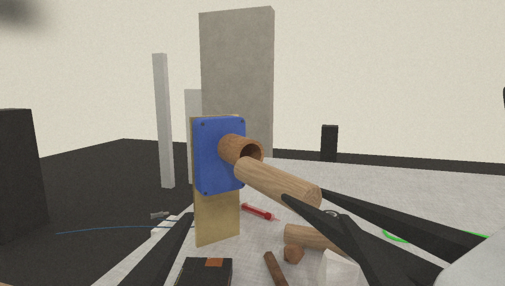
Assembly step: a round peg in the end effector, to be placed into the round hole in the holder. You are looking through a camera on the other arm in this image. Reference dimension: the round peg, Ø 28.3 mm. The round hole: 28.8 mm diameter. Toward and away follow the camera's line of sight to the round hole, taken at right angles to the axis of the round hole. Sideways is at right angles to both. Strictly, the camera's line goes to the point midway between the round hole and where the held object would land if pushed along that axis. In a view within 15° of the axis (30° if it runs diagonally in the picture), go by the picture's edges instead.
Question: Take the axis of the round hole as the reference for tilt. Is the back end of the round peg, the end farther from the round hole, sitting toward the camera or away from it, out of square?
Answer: Away from it
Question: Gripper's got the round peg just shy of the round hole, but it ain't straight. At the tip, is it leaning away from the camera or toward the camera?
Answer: Toward
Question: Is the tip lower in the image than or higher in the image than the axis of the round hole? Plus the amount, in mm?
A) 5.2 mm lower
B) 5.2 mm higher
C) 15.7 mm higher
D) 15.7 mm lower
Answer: D
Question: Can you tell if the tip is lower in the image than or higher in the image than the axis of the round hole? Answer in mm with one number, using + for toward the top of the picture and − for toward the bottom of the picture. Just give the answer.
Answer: -15.7
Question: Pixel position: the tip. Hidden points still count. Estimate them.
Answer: [243, 168]
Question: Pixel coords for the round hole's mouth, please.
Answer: [250, 155]
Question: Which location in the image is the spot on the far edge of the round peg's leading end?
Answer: [251, 171]
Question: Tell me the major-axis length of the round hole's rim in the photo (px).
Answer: 25
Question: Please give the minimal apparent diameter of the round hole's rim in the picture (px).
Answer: 21
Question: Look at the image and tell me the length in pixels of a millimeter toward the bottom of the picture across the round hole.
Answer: 0.9
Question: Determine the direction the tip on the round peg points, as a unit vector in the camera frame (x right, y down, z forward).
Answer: [-0.56, -0.19, 0.81]
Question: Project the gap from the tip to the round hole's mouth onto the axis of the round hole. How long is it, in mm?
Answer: 1.1 mm
